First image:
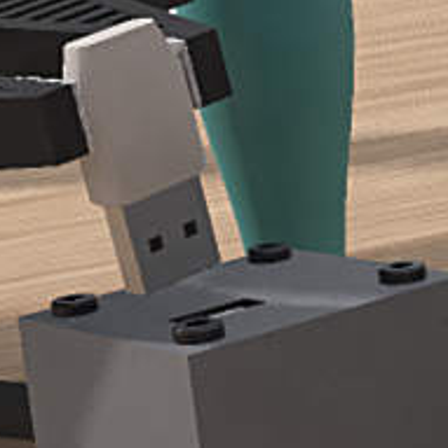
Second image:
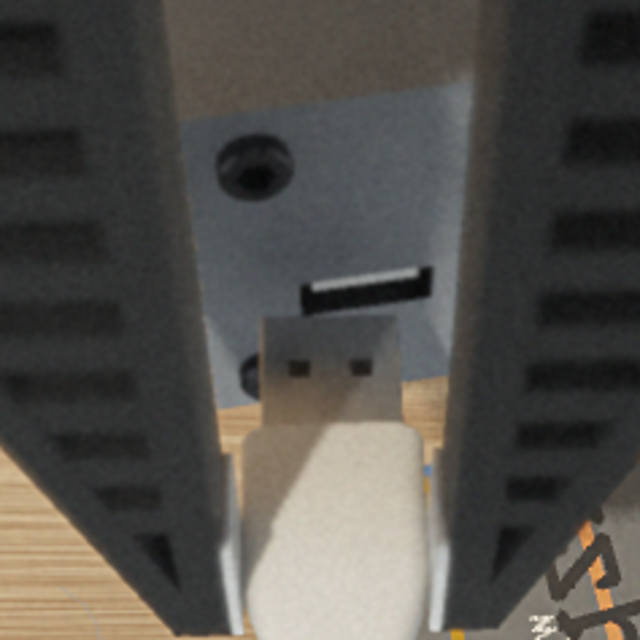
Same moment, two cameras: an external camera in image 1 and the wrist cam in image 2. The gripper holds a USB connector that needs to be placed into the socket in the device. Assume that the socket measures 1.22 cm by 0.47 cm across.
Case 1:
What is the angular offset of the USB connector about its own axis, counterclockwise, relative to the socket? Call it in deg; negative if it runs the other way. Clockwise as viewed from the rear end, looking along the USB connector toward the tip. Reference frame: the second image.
0
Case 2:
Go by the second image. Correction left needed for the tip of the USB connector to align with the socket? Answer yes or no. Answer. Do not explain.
No
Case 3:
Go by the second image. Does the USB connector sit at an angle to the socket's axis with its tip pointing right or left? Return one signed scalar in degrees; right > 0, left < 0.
+9
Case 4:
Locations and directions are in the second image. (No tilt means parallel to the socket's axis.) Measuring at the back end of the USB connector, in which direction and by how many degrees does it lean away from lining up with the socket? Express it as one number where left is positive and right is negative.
+9°
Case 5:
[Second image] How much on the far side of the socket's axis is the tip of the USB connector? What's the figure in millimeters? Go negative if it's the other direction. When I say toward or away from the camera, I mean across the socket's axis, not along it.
-2.5
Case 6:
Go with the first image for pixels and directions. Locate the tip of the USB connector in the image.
[174, 277]
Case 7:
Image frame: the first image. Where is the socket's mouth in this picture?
[217, 311]
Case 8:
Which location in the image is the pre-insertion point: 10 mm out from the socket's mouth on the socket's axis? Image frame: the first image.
[206, 232]
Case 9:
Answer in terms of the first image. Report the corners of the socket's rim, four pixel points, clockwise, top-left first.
[165, 320], [246, 298], [267, 302], [187, 325]
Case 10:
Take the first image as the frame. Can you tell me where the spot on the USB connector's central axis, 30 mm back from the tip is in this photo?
[113, 47]
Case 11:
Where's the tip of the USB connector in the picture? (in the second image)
[329, 329]
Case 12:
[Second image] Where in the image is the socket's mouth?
[366, 291]
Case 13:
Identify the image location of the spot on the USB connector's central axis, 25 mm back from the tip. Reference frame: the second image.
[335, 580]
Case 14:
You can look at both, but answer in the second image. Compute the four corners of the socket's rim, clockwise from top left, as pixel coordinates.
[299, 284], [433, 265], [431, 298], [300, 317]
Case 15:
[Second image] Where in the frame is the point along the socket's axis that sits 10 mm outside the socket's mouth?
[387, 381]
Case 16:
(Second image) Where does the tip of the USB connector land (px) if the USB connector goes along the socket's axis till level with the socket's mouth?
[320, 284]
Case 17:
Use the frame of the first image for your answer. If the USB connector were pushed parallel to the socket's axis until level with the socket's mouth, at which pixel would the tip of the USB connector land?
[180, 317]
